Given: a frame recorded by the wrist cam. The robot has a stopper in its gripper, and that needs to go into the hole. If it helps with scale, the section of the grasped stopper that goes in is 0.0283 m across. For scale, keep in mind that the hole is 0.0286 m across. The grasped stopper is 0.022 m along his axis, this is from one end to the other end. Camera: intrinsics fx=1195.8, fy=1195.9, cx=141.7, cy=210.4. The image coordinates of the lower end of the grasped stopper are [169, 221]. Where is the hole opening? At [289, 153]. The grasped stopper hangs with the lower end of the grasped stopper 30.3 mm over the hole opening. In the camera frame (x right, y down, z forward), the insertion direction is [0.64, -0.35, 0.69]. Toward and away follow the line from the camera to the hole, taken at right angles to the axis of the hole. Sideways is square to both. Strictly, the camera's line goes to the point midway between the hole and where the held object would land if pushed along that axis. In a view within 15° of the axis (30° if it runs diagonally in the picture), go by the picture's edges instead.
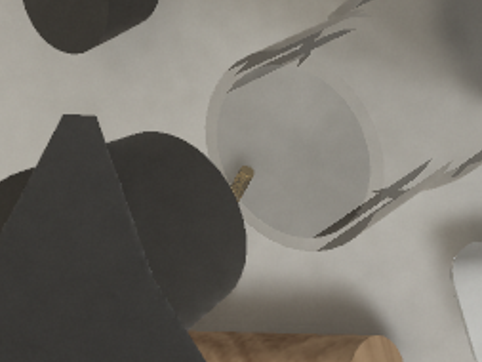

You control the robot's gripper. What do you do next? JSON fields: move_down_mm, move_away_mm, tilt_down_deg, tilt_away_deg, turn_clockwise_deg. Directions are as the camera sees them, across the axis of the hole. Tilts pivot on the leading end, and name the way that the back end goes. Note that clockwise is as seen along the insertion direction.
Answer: {"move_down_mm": 0.0, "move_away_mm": 0.0, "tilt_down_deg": 0, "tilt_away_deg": 0, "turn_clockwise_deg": 0}

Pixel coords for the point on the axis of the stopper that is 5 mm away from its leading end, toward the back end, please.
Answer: [146, 234]

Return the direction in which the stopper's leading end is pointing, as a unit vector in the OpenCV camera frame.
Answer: [0.64, -0.35, 0.69]

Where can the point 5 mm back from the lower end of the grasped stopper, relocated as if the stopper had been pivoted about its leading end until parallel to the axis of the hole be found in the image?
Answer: [147, 234]

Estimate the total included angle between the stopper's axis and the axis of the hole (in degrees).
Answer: 0°

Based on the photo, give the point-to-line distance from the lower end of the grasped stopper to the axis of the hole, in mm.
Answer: 0 mm
